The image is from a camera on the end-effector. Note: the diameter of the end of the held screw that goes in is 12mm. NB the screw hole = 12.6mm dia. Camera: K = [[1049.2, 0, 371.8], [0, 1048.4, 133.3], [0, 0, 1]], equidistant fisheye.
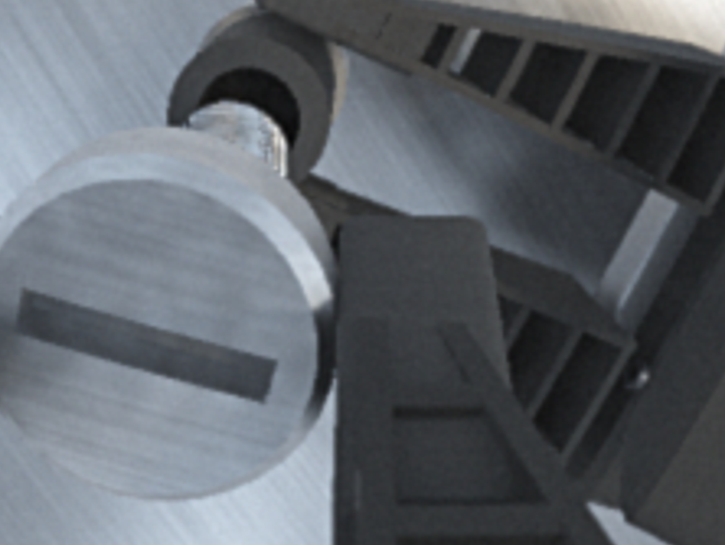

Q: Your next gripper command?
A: It's lined up and straight, so push it straight in.
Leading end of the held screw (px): [230, 157]
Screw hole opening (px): [248, 119]
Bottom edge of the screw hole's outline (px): [249, 170]
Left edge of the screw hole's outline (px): [195, 119]
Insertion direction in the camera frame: [-0.01, -0.21, 0.98]
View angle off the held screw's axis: 15°
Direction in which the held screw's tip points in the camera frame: [-0.02, -0.21, 0.98]
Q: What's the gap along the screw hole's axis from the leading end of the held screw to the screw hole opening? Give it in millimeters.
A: Hard to tell from nearly end-on: probably 17 to 30 mm. A look from the side would help.
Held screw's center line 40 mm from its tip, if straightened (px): [157, 301]
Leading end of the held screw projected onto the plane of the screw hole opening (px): [249, 120]
